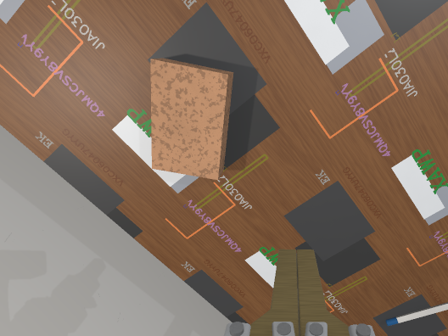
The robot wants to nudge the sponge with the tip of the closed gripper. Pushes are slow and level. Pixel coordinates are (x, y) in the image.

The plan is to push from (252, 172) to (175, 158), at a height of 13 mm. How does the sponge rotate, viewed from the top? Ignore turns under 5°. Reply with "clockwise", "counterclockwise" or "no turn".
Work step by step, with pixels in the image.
In the image, it goes mostly left.
The center of mass is at (191, 121).
The push's line passes below the center of mass.
Pushing left, below the center of mass, turns it clockwise.
Answer: clockwise
